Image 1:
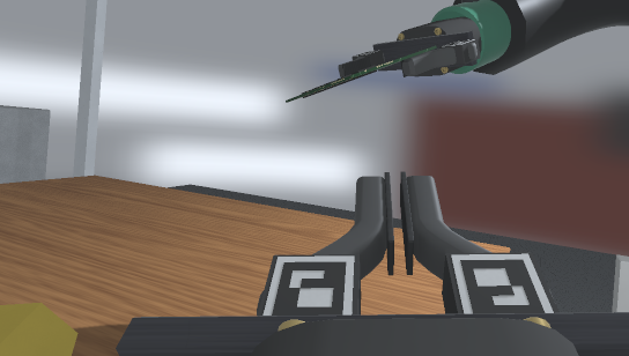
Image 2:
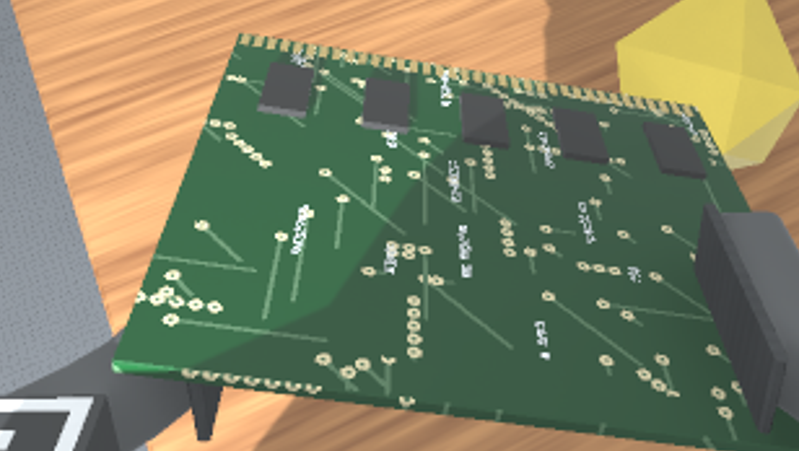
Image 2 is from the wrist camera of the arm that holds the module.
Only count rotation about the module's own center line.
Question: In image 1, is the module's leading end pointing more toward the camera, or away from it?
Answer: Toward
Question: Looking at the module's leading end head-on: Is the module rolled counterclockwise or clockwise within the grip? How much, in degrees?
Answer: Counterclockwise, 11°
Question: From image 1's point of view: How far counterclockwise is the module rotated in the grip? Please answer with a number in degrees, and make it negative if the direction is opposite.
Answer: +11
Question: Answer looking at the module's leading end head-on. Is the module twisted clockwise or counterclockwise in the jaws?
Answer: Counterclockwise
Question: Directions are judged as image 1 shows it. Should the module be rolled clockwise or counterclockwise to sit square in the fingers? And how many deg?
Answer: Clockwise, 11°
